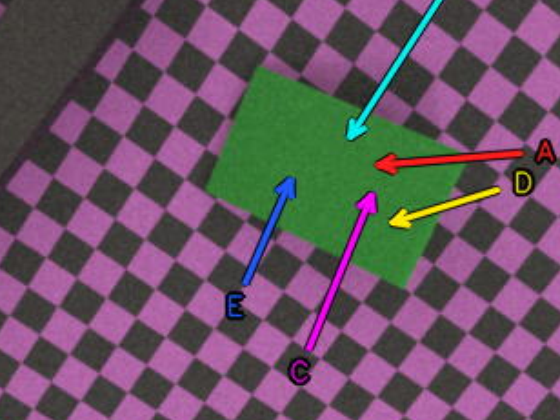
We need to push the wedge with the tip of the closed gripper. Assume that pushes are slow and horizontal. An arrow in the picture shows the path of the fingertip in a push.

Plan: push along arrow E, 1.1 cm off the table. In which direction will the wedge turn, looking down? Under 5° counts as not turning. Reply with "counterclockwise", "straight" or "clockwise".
clockwise

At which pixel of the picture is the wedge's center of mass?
(354, 184)
